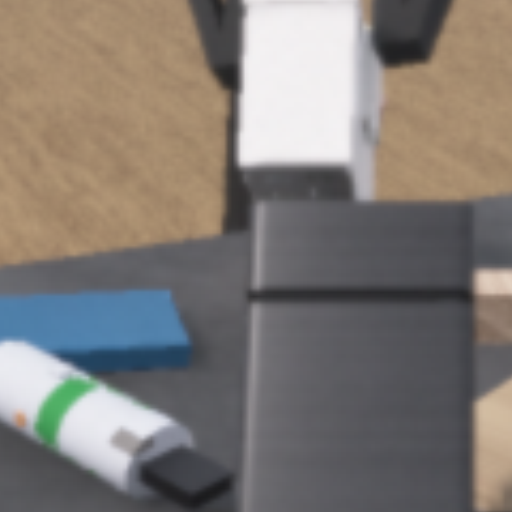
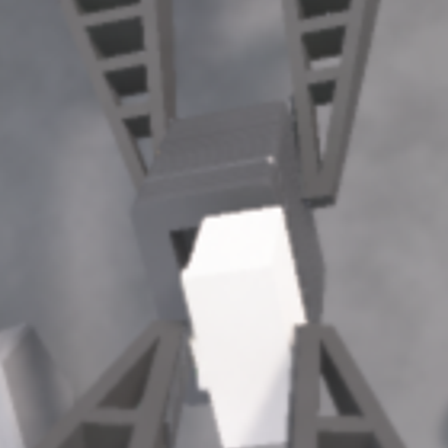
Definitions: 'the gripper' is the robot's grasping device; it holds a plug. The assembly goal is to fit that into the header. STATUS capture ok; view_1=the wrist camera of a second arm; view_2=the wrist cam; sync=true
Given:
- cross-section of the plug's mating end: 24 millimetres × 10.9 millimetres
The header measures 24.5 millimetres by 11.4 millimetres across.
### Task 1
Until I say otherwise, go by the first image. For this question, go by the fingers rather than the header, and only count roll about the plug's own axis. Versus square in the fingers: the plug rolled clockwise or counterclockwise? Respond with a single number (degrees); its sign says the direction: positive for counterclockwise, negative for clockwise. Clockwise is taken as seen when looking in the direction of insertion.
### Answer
10.9
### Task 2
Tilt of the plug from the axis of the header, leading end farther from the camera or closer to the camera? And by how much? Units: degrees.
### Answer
0.0 degrees
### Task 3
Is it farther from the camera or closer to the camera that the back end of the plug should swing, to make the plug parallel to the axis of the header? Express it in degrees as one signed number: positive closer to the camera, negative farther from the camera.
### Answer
0.0
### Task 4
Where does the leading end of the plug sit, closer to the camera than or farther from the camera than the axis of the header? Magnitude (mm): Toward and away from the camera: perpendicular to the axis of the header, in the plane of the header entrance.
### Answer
3 mm closer
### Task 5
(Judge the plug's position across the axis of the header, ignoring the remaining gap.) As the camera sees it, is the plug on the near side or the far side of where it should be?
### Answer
the near side
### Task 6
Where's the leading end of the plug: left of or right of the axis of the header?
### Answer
left
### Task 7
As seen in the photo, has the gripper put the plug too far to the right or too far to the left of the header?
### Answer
It has put it too far to the left.
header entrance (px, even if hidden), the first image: (372, 266)
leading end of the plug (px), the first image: (309, 211)
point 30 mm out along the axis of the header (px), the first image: (378, 14)
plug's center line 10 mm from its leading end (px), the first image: (312, 125)
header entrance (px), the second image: (225, 299)
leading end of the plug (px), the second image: (259, 288)
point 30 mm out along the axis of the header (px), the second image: (198, 412)
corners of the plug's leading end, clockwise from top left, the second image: (205, 218), (280, 206), (312, 356), (239, 365)
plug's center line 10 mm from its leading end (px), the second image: (253, 322)
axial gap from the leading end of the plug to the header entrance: 5 mm
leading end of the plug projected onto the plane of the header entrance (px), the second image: (262, 272)
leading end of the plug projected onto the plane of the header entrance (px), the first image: (307, 255)
